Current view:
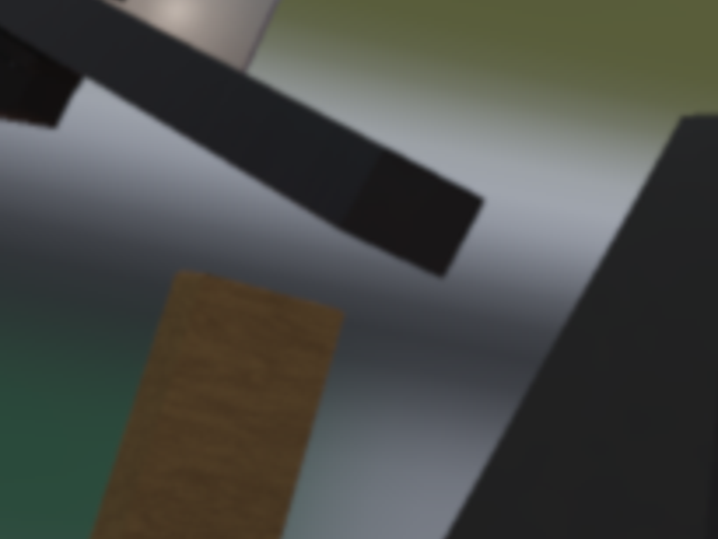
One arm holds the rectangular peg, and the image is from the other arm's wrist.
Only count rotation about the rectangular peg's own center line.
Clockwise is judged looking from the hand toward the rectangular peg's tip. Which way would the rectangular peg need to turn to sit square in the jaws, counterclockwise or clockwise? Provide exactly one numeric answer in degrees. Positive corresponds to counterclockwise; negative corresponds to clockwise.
-6
